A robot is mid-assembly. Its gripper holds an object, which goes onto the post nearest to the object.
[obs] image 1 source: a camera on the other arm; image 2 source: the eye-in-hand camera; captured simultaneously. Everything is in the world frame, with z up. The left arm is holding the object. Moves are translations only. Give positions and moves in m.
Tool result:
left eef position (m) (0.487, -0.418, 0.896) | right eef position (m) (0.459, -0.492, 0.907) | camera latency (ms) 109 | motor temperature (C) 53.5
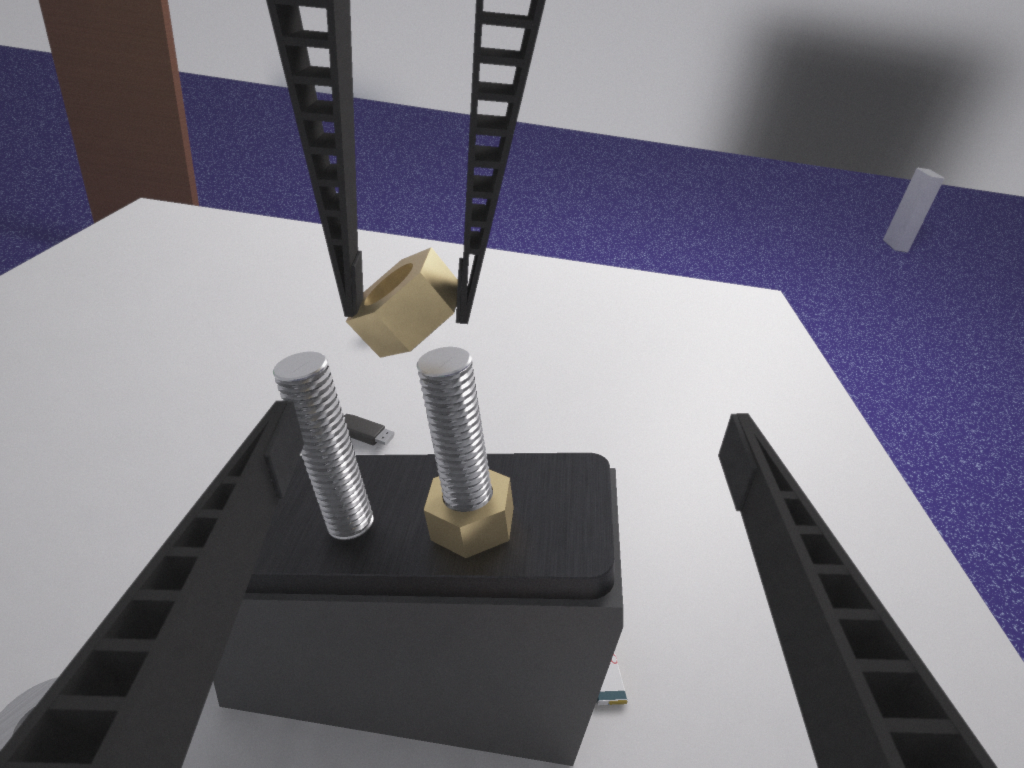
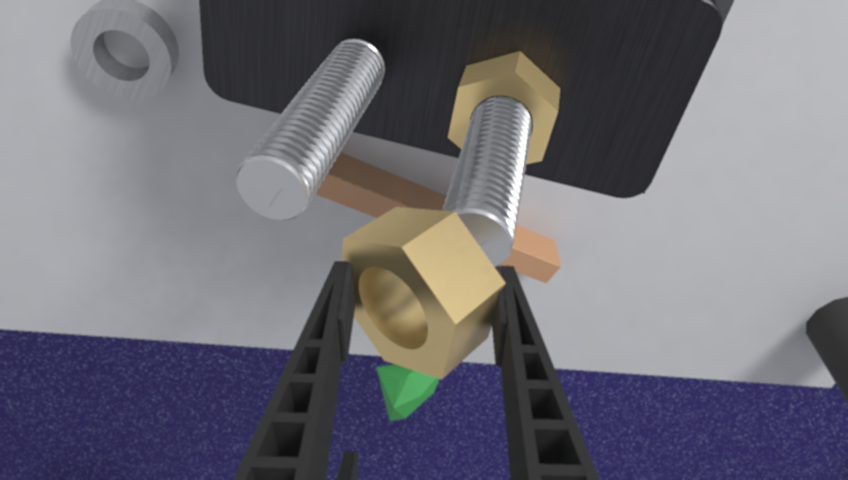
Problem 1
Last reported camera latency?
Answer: 109 ms
